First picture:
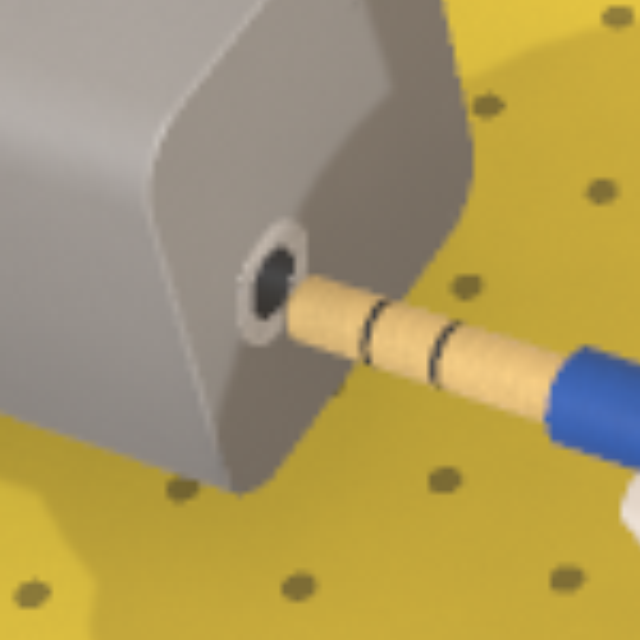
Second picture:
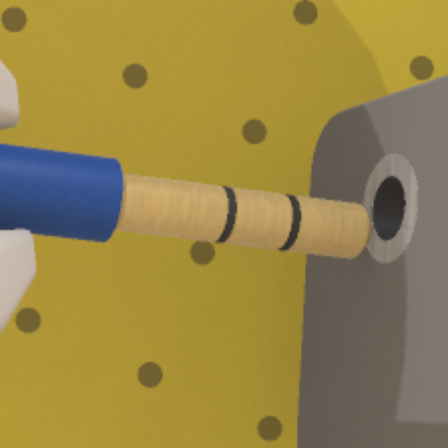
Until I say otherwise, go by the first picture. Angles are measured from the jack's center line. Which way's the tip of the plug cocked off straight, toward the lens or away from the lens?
Away
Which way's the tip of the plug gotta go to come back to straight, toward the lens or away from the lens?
Toward
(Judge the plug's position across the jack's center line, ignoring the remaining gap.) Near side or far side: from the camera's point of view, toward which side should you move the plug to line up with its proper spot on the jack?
Near side
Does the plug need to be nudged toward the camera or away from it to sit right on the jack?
Toward it
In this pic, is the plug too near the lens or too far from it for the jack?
Too far
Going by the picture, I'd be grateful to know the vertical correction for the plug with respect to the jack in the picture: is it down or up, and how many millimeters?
Up, 1 mm
